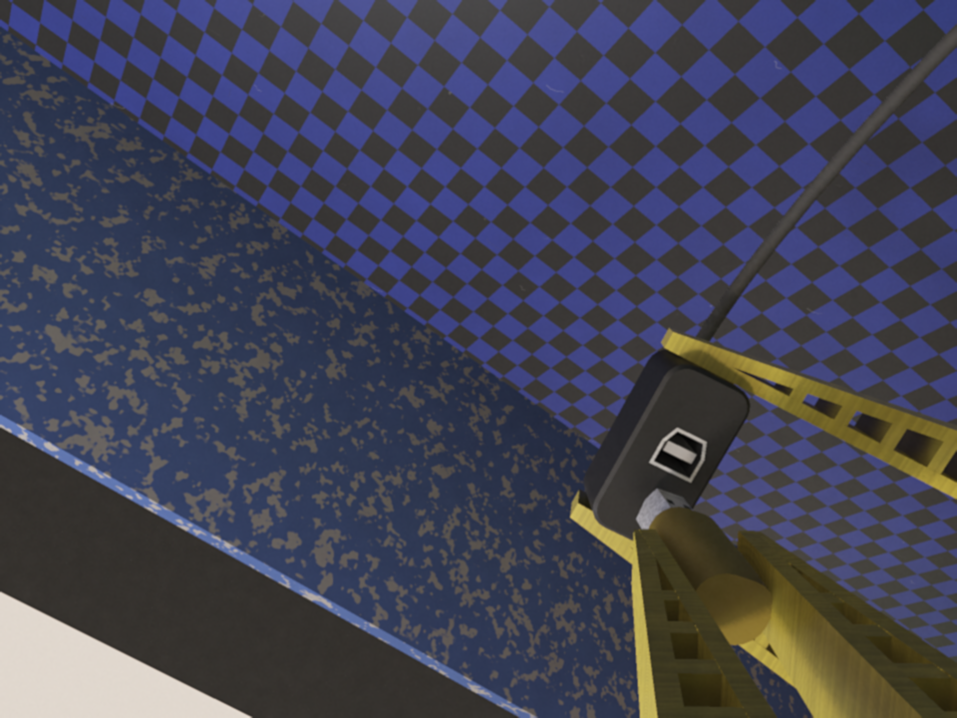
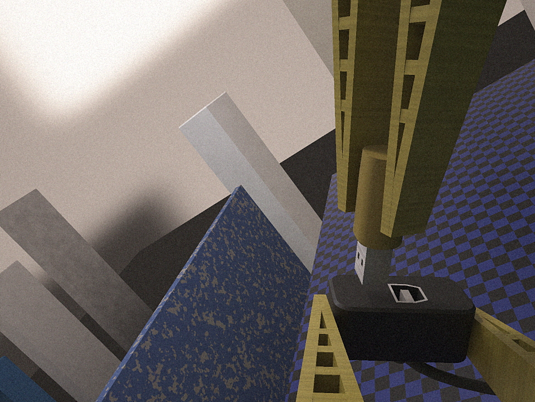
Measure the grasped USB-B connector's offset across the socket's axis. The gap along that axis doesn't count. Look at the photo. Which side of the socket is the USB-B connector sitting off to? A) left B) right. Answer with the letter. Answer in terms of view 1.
A
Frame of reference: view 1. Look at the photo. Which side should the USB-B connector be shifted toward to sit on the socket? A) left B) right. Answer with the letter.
B
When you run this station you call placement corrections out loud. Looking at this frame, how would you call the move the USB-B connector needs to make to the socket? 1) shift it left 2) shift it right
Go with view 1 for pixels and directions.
2
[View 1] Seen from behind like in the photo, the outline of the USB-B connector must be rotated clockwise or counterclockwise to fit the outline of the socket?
clockwise
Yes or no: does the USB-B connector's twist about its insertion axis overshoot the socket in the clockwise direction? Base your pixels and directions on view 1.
No
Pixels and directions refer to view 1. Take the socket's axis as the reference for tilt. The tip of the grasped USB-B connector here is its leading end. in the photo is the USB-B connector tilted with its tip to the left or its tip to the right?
left
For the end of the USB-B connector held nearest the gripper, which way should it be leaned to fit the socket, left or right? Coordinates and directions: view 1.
left
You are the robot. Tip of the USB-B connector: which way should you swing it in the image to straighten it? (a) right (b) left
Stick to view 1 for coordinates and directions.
a
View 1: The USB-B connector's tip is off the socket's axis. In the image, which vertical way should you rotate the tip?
Down
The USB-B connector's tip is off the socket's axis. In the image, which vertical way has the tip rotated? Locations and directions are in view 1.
Up
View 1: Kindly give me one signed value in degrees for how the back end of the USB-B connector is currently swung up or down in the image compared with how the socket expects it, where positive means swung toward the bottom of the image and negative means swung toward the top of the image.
+2°
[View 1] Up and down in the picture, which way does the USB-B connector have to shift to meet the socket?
Up
